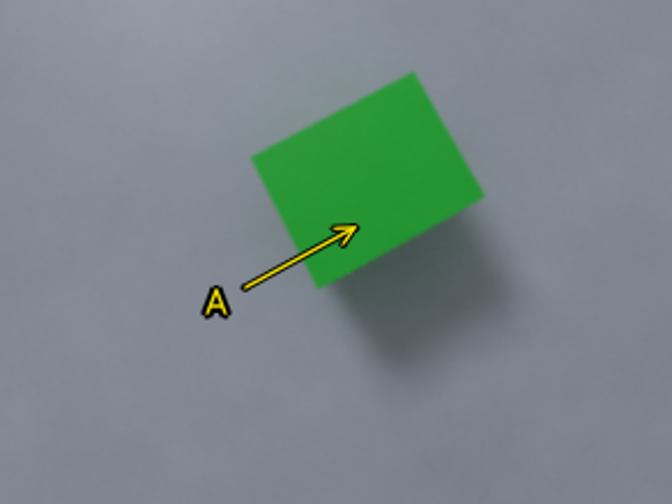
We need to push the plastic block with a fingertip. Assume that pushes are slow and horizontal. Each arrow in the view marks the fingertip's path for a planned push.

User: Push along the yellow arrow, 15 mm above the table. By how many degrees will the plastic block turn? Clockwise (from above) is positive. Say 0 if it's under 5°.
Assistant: -29
